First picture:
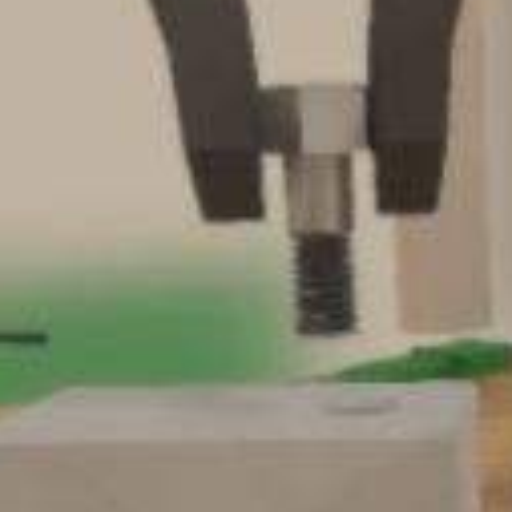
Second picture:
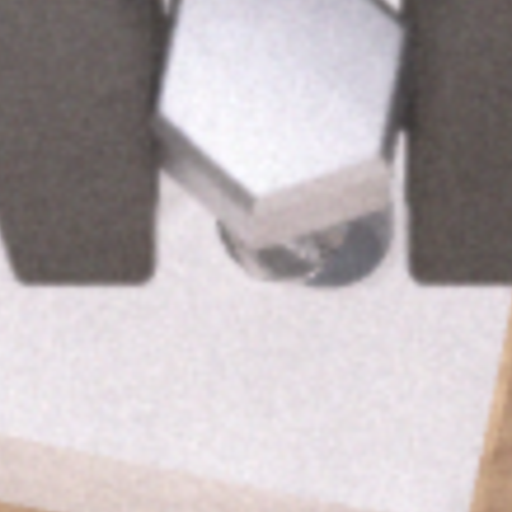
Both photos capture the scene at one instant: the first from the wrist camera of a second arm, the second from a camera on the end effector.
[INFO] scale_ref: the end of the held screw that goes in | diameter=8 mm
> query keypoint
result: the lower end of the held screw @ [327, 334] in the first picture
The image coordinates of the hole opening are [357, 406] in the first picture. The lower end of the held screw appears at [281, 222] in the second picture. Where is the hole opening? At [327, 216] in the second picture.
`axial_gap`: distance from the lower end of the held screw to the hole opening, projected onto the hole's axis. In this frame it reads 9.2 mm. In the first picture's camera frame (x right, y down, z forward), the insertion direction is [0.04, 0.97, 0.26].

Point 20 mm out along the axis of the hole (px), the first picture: [347, 236]
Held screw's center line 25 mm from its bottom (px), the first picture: [314, 109]
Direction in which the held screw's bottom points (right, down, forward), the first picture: [0.04, 0.97, 0.26]
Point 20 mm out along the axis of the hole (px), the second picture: [334, 120]
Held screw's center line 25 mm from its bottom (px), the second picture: [281, 87]
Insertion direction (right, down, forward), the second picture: [0.00, 0.03, 1.00]
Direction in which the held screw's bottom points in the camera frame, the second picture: [0.00, 0.03, 1.00]
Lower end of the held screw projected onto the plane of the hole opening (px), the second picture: [281, 260]
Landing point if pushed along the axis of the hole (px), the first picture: [332, 412]

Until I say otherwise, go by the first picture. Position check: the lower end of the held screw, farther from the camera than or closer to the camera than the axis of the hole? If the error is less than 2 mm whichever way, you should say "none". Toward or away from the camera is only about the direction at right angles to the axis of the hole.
Closer

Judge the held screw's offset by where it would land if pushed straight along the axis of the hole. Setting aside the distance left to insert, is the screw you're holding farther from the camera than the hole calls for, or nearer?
Nearer

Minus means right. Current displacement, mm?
3 mm

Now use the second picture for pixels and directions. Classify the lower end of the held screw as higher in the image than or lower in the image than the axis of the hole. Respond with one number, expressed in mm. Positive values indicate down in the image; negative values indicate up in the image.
3

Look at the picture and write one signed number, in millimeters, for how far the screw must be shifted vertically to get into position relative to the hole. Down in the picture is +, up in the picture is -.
-3 mm

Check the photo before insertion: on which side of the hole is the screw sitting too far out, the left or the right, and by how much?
The left, 3 mm

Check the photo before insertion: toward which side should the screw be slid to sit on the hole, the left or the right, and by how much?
The right, 3 mm
